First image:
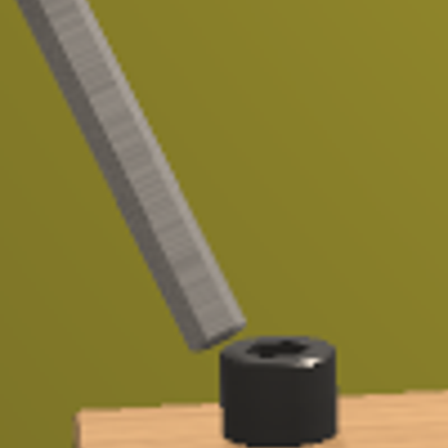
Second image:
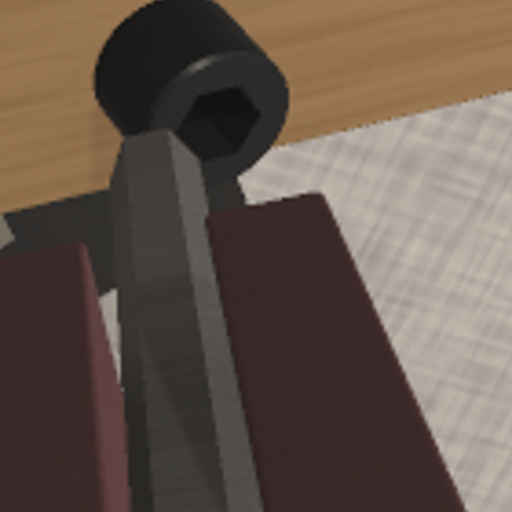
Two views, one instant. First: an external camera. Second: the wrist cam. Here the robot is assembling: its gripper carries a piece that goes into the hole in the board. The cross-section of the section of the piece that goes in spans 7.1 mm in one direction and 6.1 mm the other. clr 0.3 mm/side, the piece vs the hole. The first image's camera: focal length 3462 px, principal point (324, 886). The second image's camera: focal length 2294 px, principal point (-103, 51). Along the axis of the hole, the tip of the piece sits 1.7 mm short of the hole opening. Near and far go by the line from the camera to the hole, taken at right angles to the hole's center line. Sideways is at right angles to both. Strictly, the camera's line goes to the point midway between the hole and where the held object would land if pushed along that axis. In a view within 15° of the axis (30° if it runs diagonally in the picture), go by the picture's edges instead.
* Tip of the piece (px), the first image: (219, 340)
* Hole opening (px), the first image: (277, 349)
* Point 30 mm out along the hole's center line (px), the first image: (266, 76)
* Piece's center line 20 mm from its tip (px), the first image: (138, 176)
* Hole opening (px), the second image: (218, 124)
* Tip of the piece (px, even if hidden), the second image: (154, 168)
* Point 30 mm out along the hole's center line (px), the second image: (415, 357)
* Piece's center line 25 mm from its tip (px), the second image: (166, 267)
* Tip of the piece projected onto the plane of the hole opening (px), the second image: (144, 156)
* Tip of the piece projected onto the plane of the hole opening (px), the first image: (220, 355)
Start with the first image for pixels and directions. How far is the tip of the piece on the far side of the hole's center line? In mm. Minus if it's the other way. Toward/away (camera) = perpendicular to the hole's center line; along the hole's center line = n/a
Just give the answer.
-1.8
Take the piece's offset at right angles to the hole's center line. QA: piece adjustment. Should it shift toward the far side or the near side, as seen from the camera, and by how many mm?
Far side, 1.8 mm
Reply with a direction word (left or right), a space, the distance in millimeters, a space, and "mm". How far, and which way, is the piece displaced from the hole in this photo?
left 6.3 mm
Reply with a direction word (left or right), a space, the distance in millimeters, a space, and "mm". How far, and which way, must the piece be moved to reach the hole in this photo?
right 6.3 mm
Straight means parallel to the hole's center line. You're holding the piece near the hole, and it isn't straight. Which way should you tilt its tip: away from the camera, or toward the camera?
away
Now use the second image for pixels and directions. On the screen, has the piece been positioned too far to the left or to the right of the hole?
It has been positioned too far to the left.
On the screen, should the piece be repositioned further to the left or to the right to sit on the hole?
It should be repositioned further to the right.
